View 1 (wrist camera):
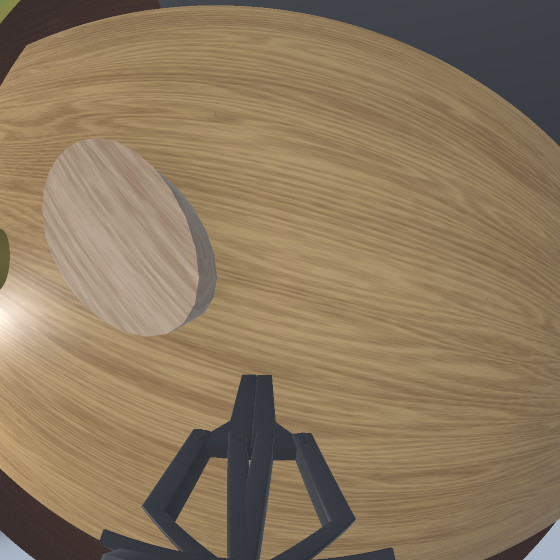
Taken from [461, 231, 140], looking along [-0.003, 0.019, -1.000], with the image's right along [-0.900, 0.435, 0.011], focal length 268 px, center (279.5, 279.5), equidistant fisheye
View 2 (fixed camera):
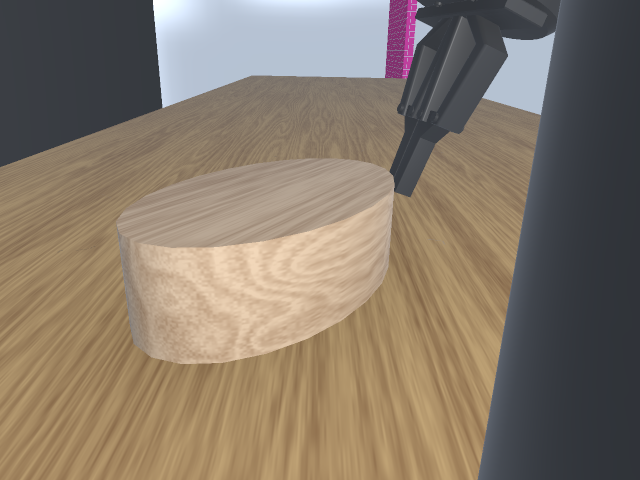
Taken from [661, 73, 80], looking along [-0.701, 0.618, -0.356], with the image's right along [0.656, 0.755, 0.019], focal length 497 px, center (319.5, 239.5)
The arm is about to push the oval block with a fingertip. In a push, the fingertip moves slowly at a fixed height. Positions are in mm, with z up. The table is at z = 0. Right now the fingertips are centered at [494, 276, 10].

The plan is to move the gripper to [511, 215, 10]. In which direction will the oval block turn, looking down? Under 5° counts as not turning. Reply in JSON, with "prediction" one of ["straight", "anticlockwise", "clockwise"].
{"prediction": "straight"}
